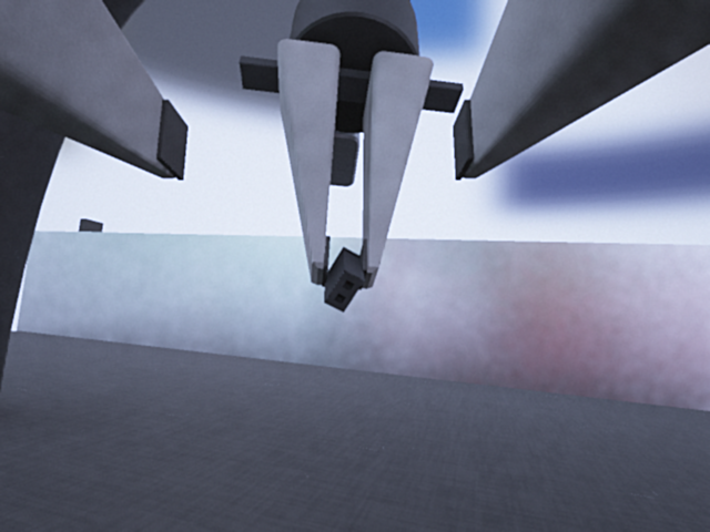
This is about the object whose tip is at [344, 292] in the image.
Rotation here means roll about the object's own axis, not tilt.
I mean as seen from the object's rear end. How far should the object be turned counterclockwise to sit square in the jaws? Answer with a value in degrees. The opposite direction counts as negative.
-24.8
